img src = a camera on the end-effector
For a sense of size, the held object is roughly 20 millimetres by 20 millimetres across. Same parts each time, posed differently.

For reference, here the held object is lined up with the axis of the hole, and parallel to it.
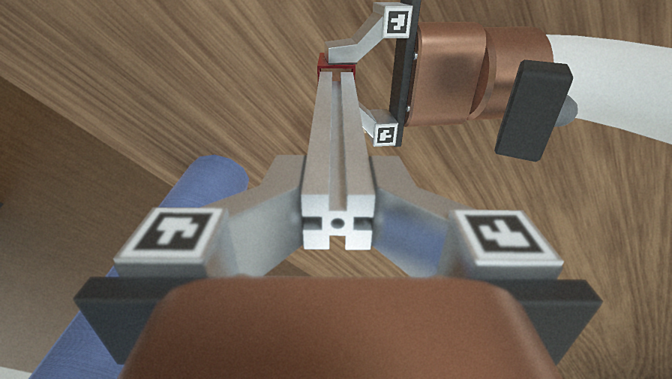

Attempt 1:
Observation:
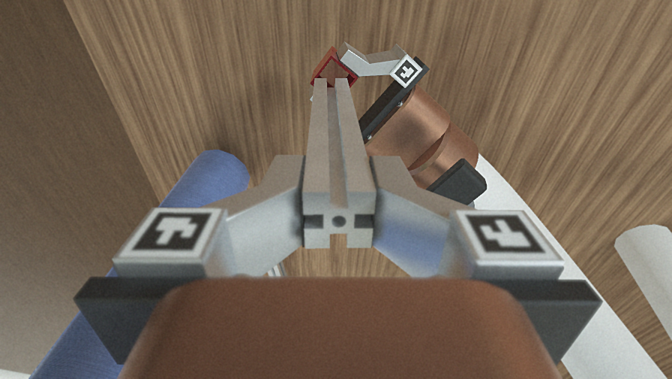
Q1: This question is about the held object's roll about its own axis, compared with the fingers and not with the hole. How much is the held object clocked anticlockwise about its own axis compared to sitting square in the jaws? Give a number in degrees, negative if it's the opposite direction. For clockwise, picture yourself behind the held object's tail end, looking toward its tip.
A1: 0
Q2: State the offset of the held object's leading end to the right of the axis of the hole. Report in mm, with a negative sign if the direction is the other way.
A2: -2
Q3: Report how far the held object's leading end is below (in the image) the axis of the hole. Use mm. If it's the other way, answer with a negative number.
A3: 2
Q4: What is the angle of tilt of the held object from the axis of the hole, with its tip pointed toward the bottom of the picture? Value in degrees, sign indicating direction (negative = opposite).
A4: 1
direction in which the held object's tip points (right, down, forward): [-0.03, -0.53, 0.85]

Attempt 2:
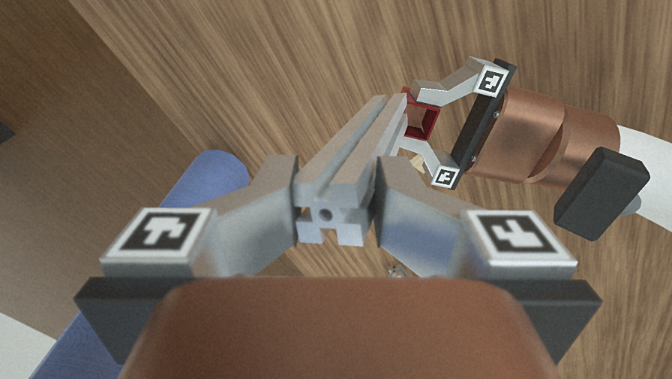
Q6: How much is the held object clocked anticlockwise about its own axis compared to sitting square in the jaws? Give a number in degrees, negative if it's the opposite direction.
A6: 9
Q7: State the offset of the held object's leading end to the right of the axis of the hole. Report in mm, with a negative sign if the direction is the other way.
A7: -15
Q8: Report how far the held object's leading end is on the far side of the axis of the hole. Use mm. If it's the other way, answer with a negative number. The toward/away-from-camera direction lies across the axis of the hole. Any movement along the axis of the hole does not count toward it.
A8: -17
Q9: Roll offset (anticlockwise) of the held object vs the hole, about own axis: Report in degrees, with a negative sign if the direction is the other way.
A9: 22
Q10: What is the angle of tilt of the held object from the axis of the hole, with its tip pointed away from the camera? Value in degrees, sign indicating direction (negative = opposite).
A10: 6
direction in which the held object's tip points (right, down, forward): [0.29, -0.44, 0.85]

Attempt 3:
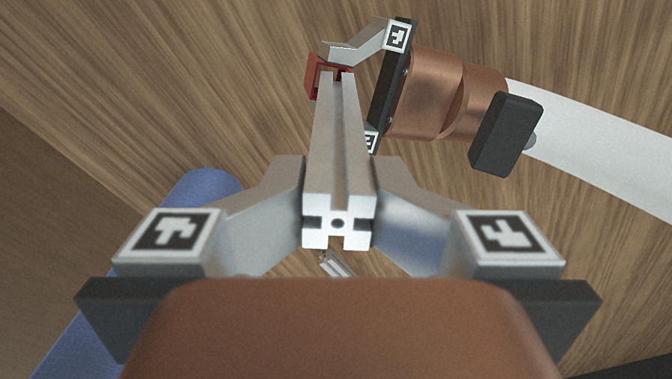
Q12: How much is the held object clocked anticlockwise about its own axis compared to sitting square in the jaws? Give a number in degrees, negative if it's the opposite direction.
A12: -3
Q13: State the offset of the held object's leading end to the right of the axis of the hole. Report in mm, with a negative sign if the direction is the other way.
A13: 2
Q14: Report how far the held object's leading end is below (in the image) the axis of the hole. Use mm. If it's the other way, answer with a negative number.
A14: 1
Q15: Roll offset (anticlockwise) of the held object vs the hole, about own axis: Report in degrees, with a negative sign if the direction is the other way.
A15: 10
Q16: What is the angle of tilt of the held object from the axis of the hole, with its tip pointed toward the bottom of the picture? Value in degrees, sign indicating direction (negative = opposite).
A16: -3
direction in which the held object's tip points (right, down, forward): [0.00, -0.56, 0.83]

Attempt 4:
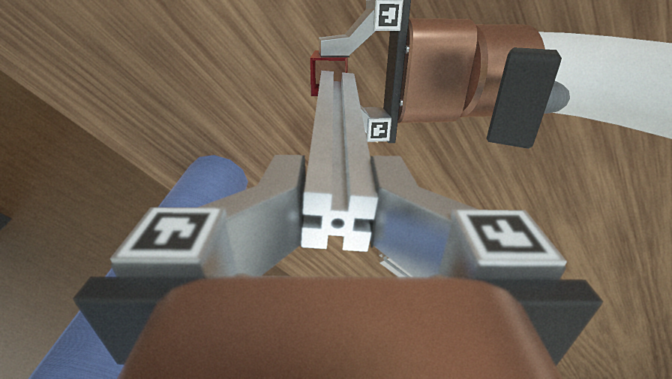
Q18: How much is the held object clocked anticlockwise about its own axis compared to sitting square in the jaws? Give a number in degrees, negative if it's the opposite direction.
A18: -5
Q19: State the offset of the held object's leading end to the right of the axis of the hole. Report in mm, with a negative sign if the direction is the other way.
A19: 5
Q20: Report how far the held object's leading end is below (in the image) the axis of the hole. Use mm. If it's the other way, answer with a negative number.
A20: 4
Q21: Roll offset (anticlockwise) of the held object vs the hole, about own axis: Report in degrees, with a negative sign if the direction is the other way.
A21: -5
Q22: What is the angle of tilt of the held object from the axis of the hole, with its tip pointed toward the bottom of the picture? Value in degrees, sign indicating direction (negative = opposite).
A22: -4
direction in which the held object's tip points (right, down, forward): [0.00, -0.56, 0.83]

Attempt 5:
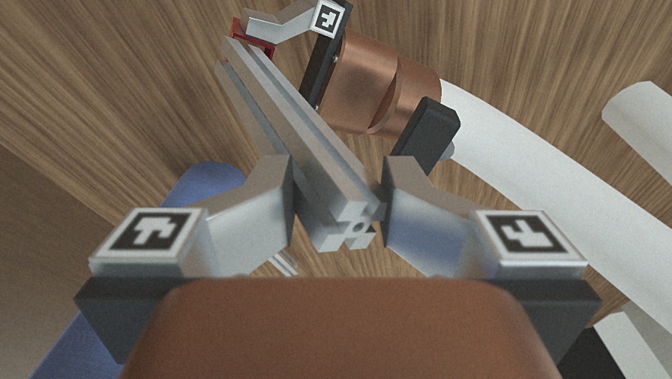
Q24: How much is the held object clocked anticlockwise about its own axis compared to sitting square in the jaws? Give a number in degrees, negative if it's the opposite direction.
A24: -29
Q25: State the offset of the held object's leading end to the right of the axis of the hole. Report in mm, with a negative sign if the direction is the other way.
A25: -6
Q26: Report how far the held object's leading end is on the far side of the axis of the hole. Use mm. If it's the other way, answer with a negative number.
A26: -2
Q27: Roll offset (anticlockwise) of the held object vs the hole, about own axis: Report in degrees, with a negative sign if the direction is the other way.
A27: -4
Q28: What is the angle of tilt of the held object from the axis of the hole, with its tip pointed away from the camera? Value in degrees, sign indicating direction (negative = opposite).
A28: -4
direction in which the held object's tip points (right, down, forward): [-0.47, -0.63, 0.62]

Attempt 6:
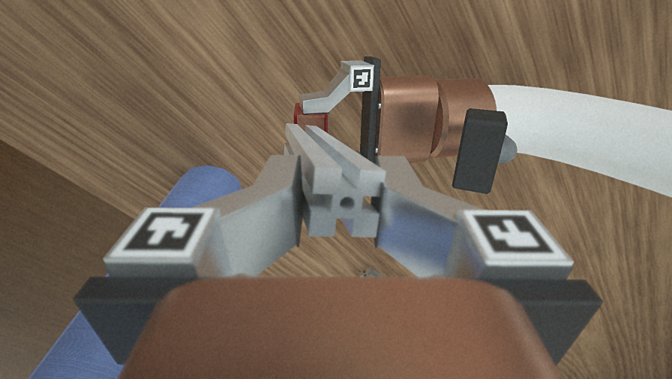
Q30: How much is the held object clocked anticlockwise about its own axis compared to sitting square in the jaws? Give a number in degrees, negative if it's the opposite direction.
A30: -6
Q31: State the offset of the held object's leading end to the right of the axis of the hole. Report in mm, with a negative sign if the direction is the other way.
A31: -7
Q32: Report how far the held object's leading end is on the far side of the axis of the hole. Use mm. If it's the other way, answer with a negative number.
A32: -1
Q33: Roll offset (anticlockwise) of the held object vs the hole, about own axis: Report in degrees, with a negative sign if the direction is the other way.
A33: -8
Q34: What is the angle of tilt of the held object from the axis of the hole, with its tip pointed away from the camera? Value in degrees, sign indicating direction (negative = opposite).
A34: 11
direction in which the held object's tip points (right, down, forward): [-0.21, -0.28, 0.94]

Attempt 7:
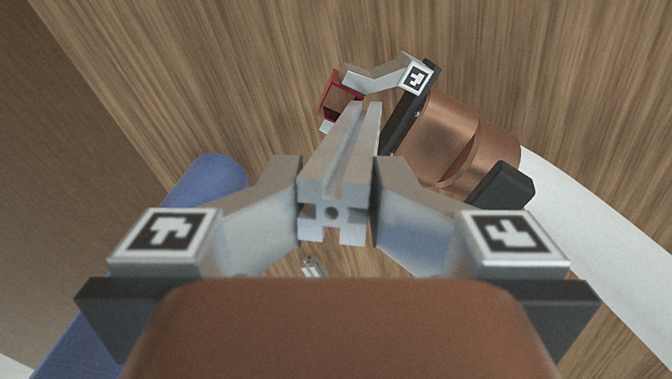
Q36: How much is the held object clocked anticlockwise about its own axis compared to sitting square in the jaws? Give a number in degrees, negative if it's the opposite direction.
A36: -1
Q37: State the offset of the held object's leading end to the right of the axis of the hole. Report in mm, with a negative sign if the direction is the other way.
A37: 17
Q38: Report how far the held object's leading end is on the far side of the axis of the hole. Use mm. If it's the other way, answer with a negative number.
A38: 6
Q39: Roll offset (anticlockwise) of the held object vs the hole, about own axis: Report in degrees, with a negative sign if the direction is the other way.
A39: 25
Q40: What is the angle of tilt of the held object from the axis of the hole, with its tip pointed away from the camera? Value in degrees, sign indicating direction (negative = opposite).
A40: 7
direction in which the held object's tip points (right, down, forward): [0.16, -0.41, 0.90]
